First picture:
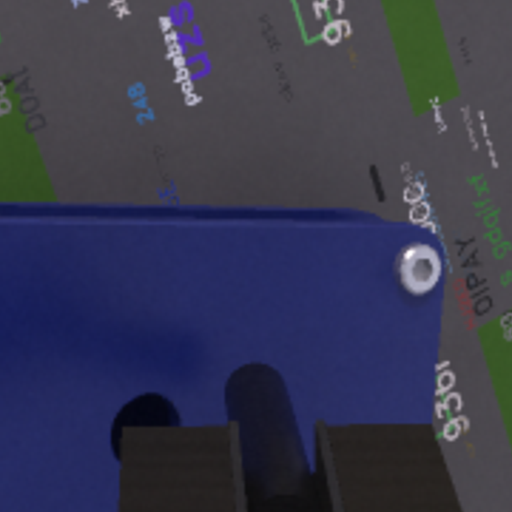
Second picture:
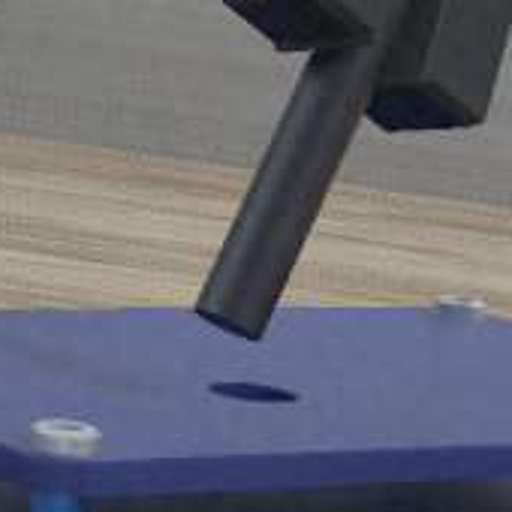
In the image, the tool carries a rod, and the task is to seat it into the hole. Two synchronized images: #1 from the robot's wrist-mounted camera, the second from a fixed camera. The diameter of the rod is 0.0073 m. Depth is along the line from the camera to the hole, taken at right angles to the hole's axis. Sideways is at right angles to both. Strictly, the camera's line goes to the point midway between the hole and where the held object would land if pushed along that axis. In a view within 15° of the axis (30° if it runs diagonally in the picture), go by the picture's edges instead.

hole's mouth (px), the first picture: (147, 432)
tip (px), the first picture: (255, 393)
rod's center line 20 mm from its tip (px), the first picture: (268, 454)
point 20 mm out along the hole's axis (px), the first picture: (228, 487)
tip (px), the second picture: (226, 324)
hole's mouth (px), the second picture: (252, 392)
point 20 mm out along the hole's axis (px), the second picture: (275, 195)
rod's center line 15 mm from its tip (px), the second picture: (290, 186)
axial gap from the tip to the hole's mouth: 8 mm
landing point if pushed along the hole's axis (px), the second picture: (216, 408)
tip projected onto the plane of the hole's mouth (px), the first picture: (221, 375)
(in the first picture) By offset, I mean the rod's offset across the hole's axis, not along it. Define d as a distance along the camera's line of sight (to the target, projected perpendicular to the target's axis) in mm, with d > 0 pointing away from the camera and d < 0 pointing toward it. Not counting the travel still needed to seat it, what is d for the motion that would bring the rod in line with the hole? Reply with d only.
-5
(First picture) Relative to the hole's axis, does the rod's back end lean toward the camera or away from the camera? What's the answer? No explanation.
toward
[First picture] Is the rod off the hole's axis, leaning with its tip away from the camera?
yes
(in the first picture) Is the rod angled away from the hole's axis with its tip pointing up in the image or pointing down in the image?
up
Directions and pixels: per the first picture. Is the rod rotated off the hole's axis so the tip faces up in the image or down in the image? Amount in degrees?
up, 14.9°
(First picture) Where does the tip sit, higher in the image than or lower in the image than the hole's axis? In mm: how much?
higher, 10 mm
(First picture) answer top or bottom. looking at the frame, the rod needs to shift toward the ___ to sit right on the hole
bottom
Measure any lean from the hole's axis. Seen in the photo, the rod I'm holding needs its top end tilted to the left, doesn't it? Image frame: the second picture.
Yes
